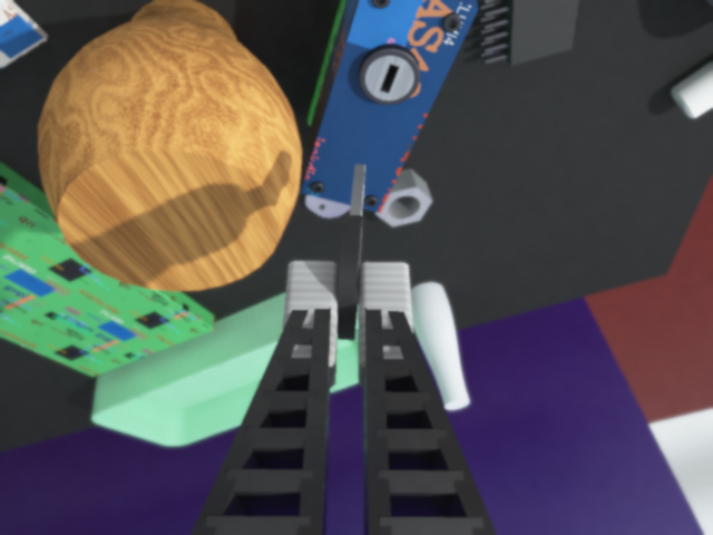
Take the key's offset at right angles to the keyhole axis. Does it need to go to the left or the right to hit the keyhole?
right
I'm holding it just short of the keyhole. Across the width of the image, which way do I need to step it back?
To the right.
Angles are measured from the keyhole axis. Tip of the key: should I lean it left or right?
Left.
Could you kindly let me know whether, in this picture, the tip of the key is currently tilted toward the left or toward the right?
The tip is tilted toward the right.
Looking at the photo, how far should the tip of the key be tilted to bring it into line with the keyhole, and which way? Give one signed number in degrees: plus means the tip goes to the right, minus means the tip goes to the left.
-2°
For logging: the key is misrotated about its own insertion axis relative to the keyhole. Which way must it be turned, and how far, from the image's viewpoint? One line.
clockwise 16 degrees
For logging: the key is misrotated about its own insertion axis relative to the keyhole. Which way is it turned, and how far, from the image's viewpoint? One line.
counterclockwise 16 degrees
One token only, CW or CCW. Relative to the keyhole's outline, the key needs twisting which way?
CW
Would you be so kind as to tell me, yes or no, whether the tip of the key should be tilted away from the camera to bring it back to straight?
No
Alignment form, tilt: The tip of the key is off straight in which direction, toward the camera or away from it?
The tip is off straight by 3° away from the camera.
